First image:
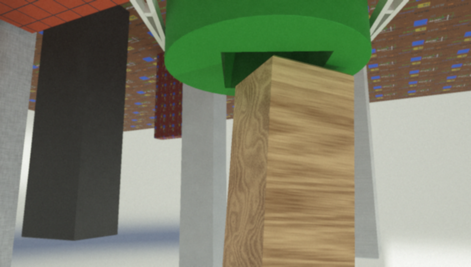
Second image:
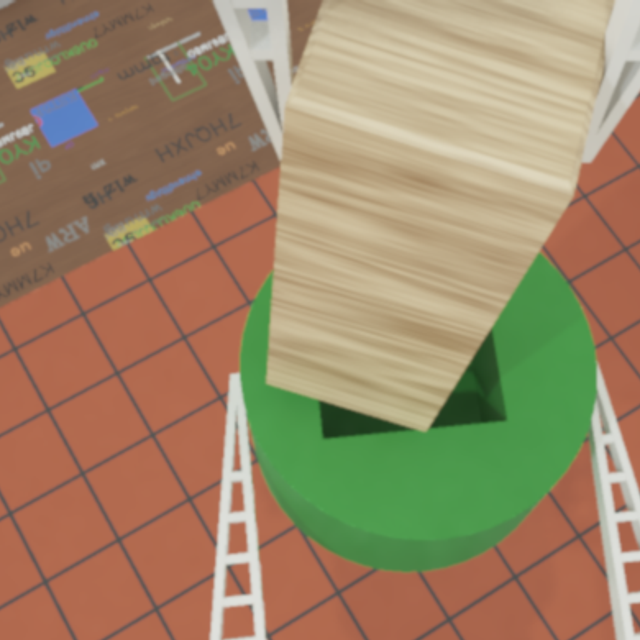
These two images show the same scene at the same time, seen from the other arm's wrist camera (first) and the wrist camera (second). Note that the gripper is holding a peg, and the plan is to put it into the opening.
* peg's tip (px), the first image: [290, 79]
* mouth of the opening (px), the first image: [271, 72]
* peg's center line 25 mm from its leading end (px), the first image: [288, 129]
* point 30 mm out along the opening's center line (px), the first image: [273, 133]
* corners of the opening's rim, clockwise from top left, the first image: [220, 52], [334, 50], [310, 87], [224, 88]
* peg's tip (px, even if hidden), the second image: [368, 335]
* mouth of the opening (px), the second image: [404, 343]
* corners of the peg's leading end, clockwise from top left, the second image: [316, 248], [458, 292], [421, 427], [272, 382]
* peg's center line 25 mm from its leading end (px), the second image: [380, 295]
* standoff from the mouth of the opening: 3.0 mm
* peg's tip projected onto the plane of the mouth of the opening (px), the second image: [367, 340]
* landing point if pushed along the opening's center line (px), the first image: [290, 73]
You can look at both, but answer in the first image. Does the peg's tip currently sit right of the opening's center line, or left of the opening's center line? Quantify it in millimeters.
8.9 mm right
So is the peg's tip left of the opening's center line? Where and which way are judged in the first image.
no
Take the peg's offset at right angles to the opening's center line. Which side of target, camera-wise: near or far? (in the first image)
Far.
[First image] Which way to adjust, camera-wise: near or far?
Near.
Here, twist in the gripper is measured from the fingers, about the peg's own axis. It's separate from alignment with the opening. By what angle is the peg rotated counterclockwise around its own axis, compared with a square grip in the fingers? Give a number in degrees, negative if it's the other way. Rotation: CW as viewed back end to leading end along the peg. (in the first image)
-16
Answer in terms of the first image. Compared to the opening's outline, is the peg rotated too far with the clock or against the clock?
with
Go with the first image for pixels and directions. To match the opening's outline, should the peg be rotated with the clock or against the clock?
against
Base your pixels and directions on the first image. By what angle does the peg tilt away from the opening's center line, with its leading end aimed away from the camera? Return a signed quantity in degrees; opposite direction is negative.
2
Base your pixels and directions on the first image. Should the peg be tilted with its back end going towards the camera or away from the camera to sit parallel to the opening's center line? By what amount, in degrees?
2° away
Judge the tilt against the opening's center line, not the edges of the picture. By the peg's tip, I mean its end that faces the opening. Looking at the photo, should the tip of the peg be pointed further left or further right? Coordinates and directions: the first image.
It should be pointed further left.
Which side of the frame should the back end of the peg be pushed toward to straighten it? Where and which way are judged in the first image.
Right
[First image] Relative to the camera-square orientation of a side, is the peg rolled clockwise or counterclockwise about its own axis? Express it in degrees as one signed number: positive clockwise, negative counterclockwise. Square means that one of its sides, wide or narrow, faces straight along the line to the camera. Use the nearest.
30
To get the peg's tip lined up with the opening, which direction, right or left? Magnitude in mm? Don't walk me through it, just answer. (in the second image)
9.4 mm right
